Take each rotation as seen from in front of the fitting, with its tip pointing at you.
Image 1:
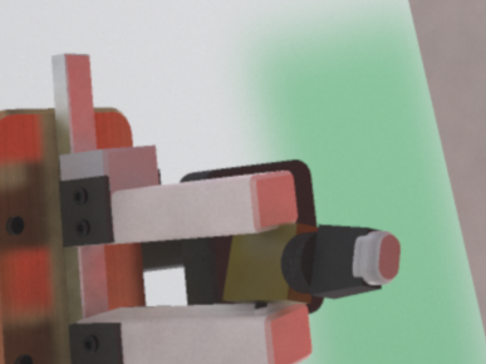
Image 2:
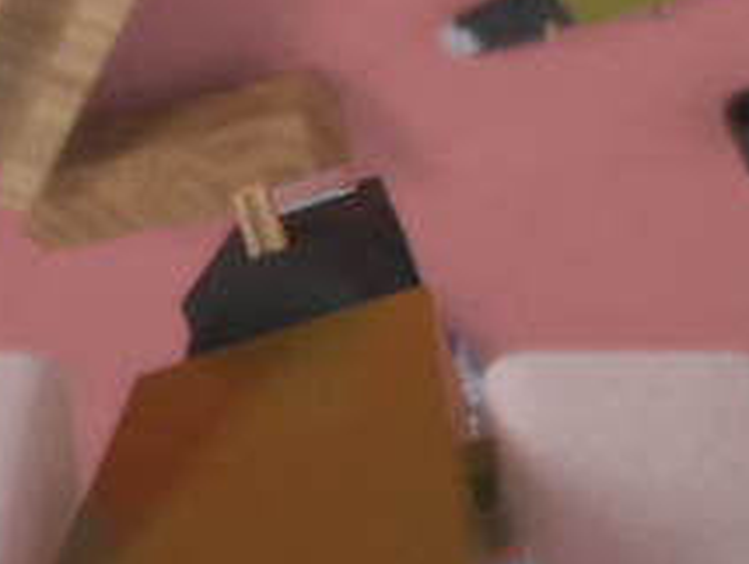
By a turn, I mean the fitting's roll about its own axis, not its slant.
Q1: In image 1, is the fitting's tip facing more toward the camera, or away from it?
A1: toward

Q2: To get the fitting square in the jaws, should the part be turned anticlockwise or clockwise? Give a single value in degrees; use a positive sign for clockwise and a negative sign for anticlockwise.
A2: -18.8

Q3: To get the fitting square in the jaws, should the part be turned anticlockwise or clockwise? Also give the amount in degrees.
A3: 18.8° anticlockwise
